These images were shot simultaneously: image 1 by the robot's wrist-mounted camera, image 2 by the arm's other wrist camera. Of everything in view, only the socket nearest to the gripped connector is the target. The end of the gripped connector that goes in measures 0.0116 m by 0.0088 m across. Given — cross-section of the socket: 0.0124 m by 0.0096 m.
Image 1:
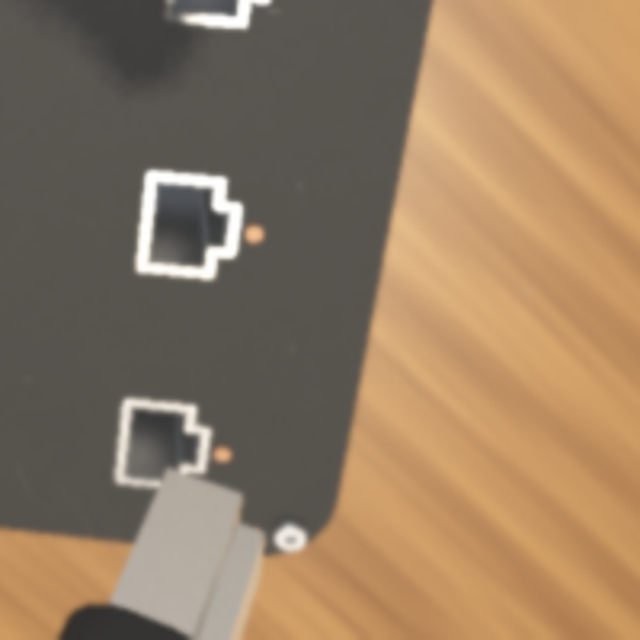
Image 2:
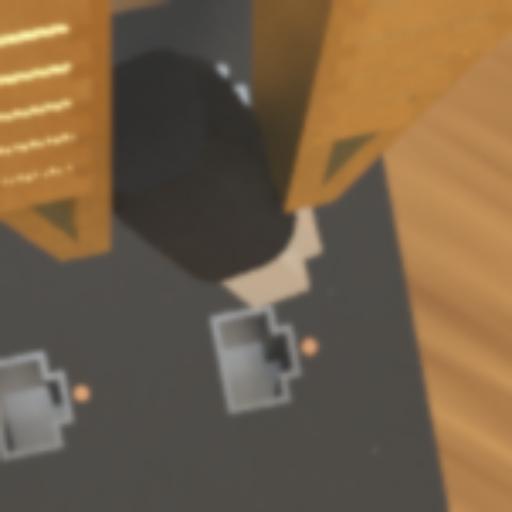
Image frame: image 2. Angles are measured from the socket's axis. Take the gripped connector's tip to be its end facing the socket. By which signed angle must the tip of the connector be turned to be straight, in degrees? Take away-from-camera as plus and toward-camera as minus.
-8°
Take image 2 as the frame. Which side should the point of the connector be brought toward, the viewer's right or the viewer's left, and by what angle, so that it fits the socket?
The viewer's left, 18°
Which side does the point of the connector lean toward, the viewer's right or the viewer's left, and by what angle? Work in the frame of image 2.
The viewer's right, 18°
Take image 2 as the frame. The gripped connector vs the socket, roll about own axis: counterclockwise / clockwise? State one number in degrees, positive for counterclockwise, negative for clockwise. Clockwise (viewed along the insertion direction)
2
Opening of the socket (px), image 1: (180, 225)
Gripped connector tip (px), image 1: (201, 529)
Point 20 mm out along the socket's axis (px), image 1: (188, 342)
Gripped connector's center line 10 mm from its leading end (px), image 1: (165, 623)
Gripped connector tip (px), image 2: (270, 248)
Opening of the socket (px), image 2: (250, 359)
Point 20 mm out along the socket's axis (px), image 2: (258, 315)
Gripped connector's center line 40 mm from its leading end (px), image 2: (144, 121)
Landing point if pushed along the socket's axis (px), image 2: (250, 358)
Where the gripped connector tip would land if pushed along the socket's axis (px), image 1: (181, 224)
